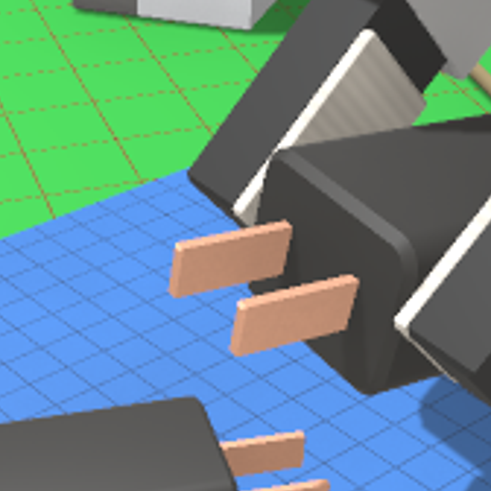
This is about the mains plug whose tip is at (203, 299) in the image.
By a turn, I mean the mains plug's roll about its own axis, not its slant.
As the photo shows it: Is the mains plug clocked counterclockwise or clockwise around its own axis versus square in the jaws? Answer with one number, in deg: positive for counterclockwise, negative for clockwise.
-4
